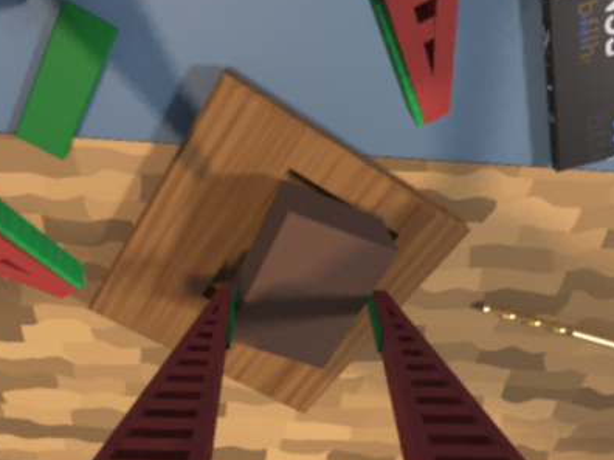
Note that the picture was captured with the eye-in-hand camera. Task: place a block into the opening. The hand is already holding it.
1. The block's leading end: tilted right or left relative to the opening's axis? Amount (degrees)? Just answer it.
left, 4°
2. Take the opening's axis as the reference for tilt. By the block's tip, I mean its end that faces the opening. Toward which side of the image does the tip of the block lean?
Left
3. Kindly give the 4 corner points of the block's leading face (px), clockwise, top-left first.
[283, 180], [380, 218], [315, 326], [226, 298]
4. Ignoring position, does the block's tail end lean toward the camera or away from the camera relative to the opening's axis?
away
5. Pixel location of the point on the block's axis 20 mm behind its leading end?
[307, 297]
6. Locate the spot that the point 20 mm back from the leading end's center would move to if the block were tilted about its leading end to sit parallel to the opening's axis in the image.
[302, 294]
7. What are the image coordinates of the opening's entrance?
[296, 266]
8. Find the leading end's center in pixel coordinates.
[300, 259]
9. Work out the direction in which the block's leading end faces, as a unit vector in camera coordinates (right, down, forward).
[-0.06, -0.52, 0.85]
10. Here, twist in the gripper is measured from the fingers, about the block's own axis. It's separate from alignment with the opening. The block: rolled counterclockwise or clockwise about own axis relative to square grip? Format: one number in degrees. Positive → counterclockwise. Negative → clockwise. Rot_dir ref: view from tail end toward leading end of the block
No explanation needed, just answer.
-23
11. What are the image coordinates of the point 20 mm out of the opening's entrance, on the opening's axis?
[298, 301]
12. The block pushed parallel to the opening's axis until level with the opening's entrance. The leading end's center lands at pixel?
[300, 255]
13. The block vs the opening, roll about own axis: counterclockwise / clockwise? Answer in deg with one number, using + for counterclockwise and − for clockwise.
+9
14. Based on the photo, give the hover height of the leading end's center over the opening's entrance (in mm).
3 mm
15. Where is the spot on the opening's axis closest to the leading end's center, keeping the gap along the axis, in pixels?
[297, 271]
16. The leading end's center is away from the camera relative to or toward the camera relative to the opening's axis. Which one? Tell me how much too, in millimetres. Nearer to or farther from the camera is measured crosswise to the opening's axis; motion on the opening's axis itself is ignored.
toward, 4 mm
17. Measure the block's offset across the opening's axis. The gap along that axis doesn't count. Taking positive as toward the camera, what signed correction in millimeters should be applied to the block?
-4 mm
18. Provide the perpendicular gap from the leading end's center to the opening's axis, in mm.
4 mm
